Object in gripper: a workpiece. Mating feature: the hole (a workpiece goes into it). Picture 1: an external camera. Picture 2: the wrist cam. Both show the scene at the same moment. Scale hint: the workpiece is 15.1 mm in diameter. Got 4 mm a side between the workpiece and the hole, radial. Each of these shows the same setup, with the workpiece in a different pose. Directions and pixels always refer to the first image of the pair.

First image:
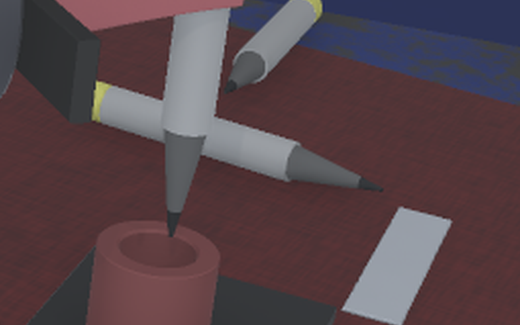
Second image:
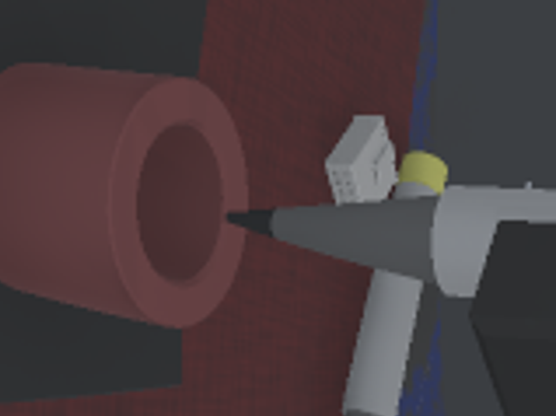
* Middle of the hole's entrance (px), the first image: (158, 248)
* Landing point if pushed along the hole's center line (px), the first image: (168, 252)

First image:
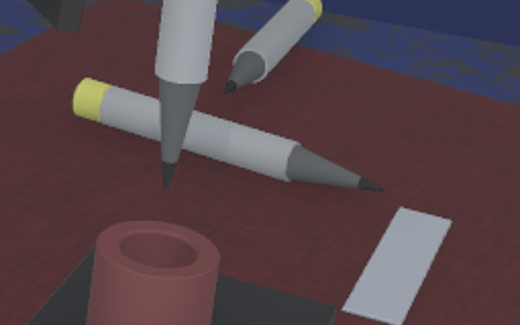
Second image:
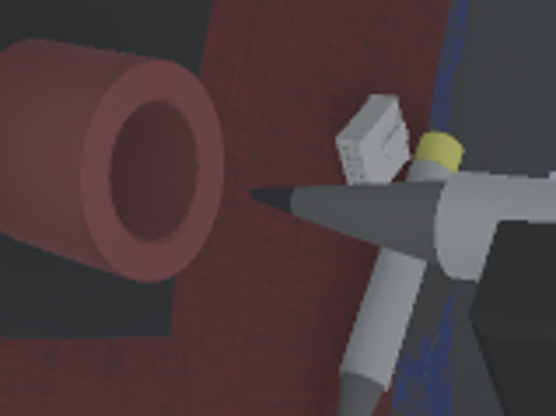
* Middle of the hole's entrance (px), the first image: (158, 248)
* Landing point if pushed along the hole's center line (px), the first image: (157, 248)
